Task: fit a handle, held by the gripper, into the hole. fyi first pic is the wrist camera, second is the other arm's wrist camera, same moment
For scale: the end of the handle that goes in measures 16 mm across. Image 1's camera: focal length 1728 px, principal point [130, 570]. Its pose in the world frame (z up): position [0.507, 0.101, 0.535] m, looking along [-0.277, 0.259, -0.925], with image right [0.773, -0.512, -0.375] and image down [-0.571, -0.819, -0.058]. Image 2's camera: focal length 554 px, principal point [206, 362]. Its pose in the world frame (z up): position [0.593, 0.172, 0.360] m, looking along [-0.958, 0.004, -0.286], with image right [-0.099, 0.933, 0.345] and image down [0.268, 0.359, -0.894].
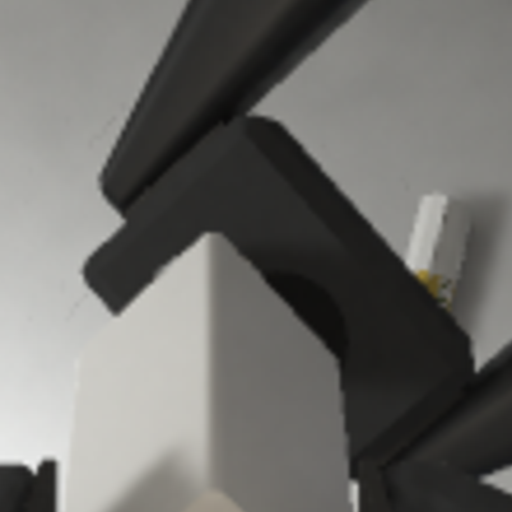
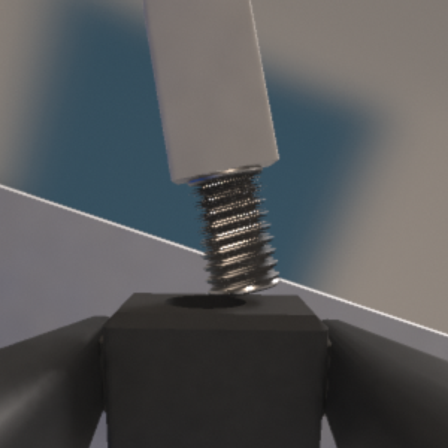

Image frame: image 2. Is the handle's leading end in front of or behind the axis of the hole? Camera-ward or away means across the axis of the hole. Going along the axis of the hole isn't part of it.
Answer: behind

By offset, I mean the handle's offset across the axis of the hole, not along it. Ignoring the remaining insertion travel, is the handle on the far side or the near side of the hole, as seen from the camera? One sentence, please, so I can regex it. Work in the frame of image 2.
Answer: It is on the far side.

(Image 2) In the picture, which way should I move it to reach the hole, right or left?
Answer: left

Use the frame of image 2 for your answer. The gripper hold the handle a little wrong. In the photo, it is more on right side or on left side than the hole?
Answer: Right side

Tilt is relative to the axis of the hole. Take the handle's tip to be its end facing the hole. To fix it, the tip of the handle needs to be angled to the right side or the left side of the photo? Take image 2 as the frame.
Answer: It needs to be angled to the left side.

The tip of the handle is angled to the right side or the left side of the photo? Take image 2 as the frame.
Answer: It is angled to the right side.
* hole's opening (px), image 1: [276, 343]
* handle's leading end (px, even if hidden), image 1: [207, 311]
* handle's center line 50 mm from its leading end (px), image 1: [207, 433]
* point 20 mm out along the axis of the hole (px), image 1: [258, 360]
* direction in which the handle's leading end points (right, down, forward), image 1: [0.04, -0.36, 0.93]
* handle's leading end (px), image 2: [244, 289]
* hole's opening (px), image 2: [205, 301]
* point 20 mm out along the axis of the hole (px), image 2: [206, 201]
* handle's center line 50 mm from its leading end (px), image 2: [199, 29]
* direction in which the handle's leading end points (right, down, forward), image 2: [0.19, 0.95, 0.27]
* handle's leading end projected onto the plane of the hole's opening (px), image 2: [244, 299]
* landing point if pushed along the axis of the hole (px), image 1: [210, 310]

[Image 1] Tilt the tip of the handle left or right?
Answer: Right
